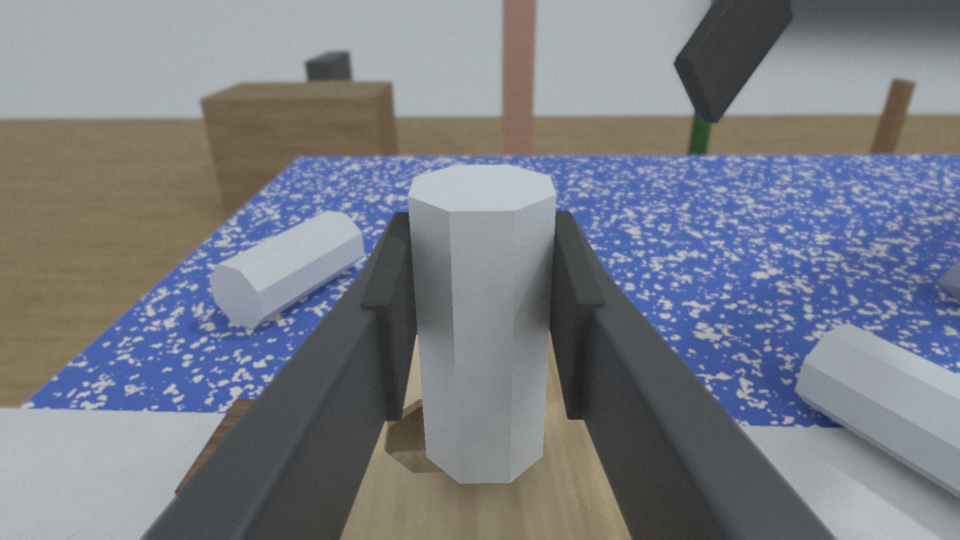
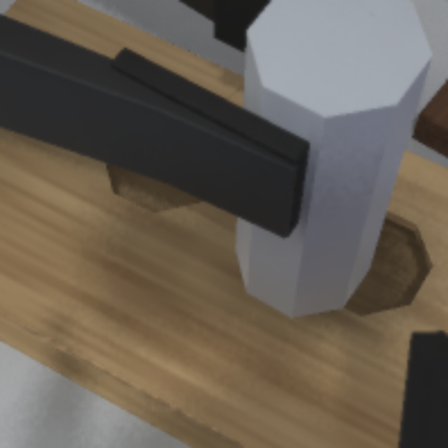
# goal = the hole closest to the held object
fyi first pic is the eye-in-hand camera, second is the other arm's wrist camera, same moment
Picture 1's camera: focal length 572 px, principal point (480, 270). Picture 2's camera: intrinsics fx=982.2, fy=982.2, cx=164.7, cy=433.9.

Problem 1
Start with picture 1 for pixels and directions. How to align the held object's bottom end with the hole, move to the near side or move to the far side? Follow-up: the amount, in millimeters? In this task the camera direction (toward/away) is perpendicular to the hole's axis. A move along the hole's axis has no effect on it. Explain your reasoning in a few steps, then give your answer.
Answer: Picture 1: lower end at (484, 439), hole at (438, 432)
Picture 2: lower end at (301, 259), hole at (366, 258)
Let g be the gap along the axis, d the offset away from picture 1's camera, and s the offset to the right in picture 1
s ≈ 12.3 mm
In picture 1 it looks -2.7 mm out along the axis: 0.74 g + 0.68 d - 0.03 s = -2.7
In picture 2 it looks -14.2 mm across the axis (right is positive): 0.97 d - 0.23 s = -14.2
Solving: g = 7.6 mm, d = -11.7 mm
Answer: far side, 11.7 mm
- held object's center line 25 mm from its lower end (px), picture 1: (483, 359)
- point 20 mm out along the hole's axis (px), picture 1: (434, 374)
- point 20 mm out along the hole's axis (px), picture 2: (380, 210)
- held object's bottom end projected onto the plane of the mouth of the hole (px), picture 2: (299, 276)
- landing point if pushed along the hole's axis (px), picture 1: (484, 461)
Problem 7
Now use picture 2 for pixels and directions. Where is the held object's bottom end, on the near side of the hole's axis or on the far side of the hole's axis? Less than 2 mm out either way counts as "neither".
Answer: near side
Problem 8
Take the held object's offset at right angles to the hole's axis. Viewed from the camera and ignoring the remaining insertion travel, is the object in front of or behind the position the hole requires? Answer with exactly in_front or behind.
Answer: in_front
